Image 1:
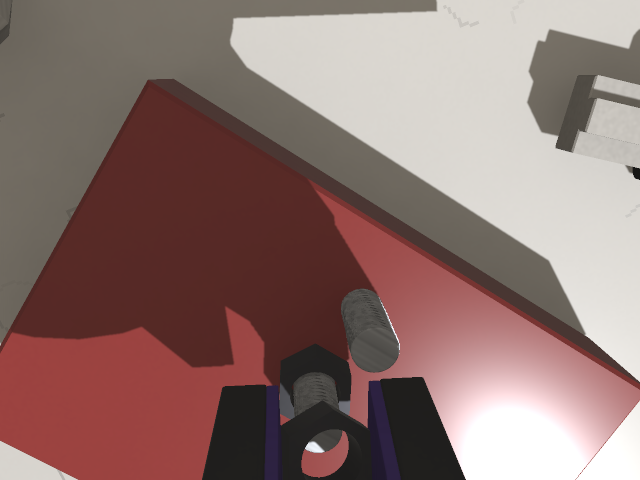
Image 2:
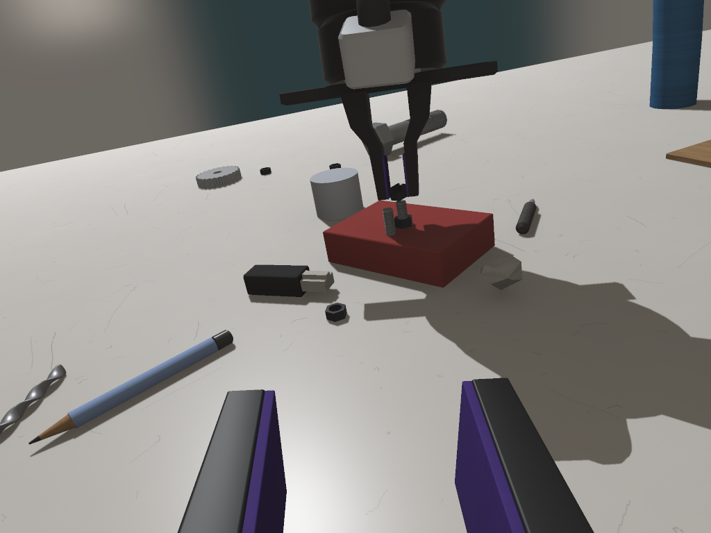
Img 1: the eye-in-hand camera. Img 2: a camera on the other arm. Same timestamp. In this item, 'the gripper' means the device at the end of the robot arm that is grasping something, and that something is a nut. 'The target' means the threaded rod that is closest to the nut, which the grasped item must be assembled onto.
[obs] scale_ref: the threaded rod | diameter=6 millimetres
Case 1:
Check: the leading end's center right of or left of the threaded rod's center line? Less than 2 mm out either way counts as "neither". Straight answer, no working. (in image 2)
neither

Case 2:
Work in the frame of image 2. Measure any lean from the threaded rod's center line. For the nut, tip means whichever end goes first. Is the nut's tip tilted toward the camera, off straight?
No.

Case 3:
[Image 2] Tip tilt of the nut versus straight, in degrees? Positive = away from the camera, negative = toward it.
+14°

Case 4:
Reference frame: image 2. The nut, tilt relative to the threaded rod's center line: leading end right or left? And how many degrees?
right, 13°

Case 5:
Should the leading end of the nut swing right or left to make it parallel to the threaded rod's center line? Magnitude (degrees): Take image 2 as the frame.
left, 13°
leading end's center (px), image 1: [320, 447]
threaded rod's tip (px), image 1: [318, 432]
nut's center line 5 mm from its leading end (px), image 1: [331, 460]
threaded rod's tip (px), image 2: [400, 201]
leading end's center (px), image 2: [399, 195]
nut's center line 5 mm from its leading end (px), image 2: [396, 188]
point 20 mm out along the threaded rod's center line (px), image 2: [396, 167]
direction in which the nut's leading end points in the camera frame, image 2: [0.38, 0.71, 0.59]
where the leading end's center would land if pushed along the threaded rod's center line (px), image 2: [400, 201]
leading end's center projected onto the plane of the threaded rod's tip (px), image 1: [318, 432]
